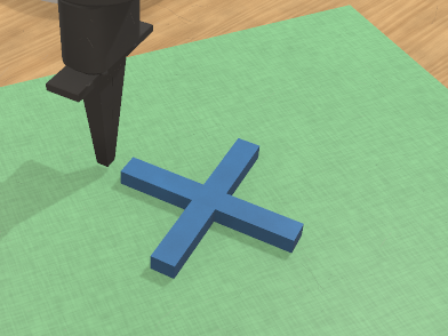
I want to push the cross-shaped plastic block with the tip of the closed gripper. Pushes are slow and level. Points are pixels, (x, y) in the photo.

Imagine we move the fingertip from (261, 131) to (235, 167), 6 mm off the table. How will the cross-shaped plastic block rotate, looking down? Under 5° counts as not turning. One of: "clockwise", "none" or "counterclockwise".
none
